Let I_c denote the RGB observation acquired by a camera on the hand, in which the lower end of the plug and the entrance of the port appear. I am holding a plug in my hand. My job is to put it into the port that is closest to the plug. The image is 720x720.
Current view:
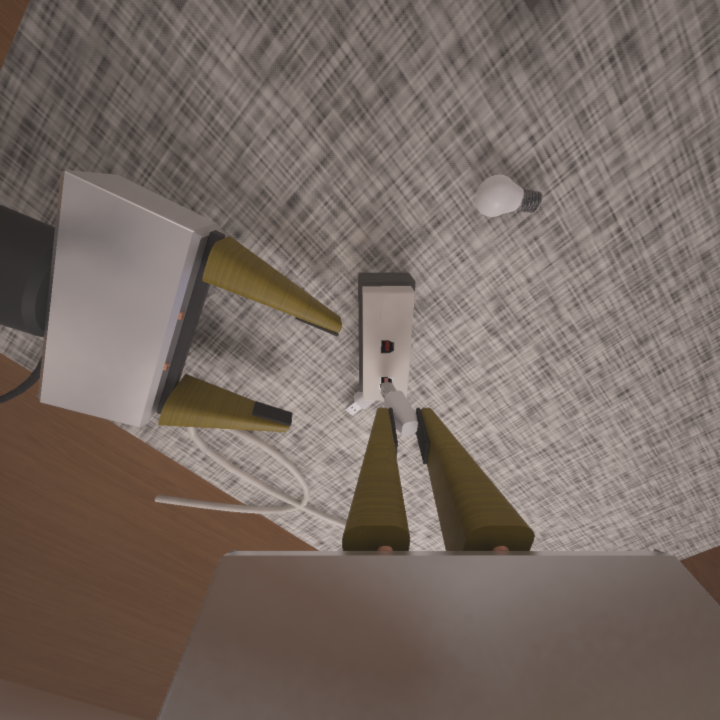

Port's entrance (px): [386, 382]
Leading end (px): [386, 387]
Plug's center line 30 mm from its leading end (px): [405, 420]
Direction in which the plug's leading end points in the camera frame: [-0.28, -0.54, 0.80]
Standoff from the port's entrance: 7 mm
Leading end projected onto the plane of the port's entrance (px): [385, 381]
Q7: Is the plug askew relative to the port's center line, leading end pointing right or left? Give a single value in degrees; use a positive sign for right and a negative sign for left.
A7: -14.8
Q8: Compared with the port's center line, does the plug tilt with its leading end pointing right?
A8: No
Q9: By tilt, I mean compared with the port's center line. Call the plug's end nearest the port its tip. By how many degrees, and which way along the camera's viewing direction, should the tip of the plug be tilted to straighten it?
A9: 9.6° away from the camera
